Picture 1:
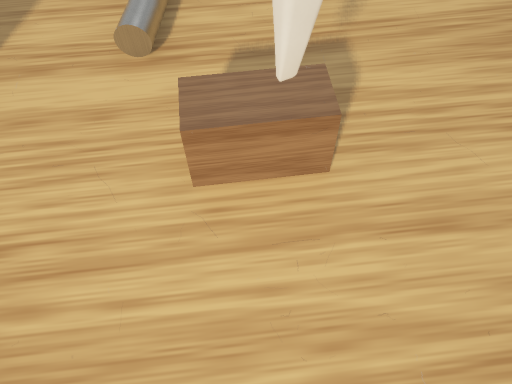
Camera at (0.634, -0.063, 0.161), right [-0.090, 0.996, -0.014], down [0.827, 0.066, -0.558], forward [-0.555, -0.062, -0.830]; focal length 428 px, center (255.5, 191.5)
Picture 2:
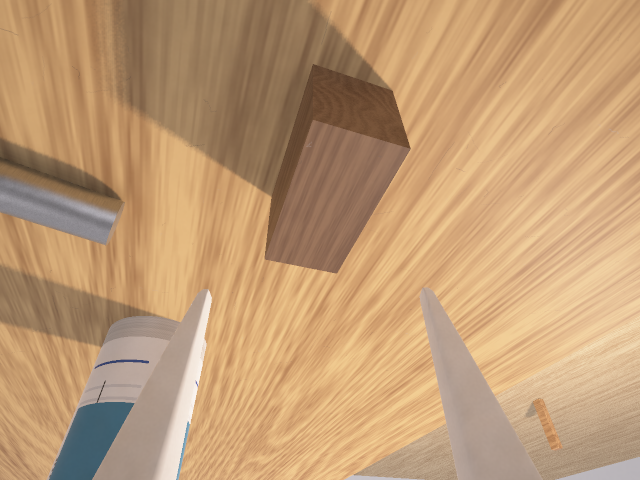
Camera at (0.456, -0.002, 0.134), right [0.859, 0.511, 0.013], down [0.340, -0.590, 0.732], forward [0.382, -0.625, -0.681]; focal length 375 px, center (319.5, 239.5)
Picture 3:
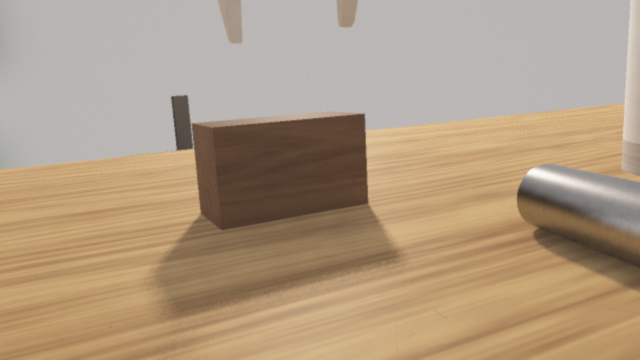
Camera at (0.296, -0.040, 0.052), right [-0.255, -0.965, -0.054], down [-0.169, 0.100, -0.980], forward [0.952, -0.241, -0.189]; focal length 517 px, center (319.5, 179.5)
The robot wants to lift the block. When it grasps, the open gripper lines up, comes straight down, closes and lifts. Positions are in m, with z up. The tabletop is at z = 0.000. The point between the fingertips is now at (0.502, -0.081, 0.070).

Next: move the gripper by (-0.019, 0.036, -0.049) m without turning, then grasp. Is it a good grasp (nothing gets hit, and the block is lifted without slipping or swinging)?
No.

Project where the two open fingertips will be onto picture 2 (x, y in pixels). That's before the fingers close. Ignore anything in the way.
(220, 82) and (423, 82)

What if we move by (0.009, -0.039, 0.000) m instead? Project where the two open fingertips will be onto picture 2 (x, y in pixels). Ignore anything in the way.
(199, 354) and (367, 352)

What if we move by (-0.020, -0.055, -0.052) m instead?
(150, 247) and (285, 246)
